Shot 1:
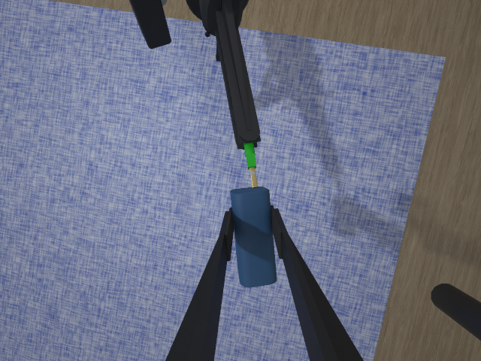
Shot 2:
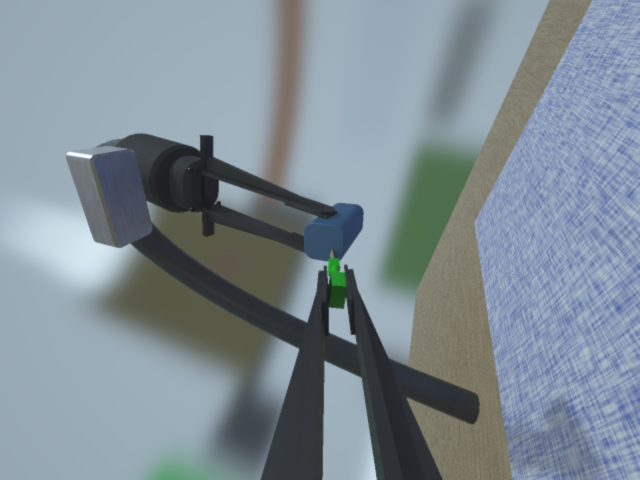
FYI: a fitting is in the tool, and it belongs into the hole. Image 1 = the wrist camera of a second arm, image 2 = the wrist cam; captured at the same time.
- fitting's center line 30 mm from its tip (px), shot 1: (249, 148)
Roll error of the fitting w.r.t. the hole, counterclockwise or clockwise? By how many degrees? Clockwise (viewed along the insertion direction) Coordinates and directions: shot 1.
Hard to tell from this view: probably between 23° clockwise and 17° counterclockwise. I'd look again from closer, or from another side.
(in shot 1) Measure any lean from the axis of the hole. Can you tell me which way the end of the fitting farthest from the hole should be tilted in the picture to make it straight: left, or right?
Right
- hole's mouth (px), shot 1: (255, 187)
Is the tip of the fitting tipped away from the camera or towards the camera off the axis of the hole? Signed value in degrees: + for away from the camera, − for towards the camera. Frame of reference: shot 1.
-21
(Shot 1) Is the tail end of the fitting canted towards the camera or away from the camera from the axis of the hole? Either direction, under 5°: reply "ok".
away
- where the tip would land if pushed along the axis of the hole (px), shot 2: (331, 252)
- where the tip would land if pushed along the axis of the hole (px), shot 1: (255, 187)
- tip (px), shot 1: (255, 187)
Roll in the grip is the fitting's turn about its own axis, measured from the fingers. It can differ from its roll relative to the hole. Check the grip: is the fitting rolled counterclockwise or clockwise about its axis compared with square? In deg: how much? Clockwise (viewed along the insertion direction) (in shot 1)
Hard to tell from this view: somewhere between 17° clockwise and 24° counterclockwise. I'd look again from closer, or from another side.
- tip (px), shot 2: (331, 252)
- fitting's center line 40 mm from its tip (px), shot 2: (336, 285)
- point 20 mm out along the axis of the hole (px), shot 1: (253, 159)
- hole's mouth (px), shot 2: (333, 253)
